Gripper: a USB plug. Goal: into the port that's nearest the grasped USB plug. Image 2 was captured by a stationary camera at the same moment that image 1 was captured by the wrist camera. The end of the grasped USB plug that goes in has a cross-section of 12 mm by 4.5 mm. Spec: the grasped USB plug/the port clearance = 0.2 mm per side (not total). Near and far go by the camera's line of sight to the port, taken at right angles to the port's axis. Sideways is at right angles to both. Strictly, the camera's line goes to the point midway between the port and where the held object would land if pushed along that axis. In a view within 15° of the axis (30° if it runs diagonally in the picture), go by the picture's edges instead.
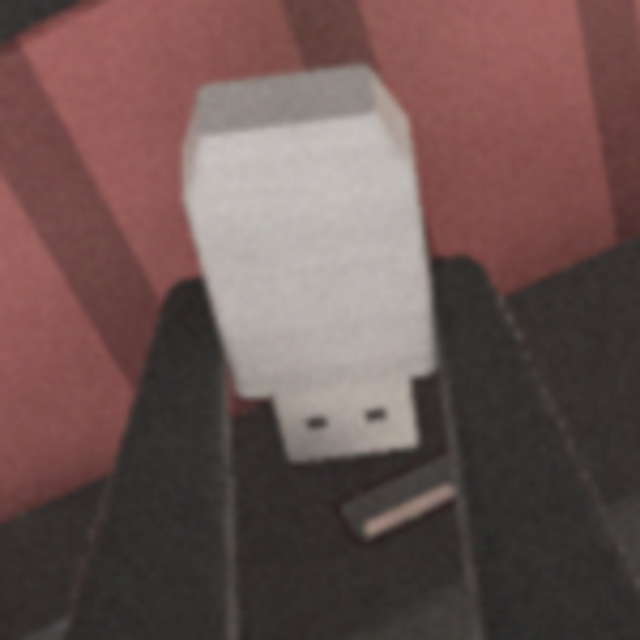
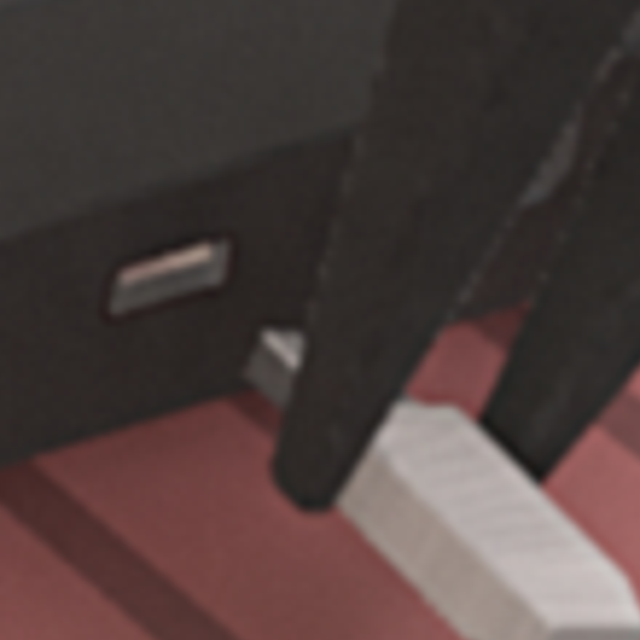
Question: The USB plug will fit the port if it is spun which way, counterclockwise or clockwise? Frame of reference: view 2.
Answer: counterclockwise

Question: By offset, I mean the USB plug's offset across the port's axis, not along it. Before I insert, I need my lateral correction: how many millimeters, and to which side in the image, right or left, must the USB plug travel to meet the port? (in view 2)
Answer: 4.1 mm, left

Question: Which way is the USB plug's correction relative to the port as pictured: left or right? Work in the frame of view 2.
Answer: Left

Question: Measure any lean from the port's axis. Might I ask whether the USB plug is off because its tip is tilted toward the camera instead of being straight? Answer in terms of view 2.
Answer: Yes

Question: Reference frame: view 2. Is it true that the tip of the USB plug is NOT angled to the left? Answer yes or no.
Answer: no

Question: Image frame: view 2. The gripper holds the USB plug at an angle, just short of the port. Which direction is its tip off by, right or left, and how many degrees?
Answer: Left, 2.5 degrees

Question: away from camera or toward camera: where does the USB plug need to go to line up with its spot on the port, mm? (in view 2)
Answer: toward camera, 3.0 mm
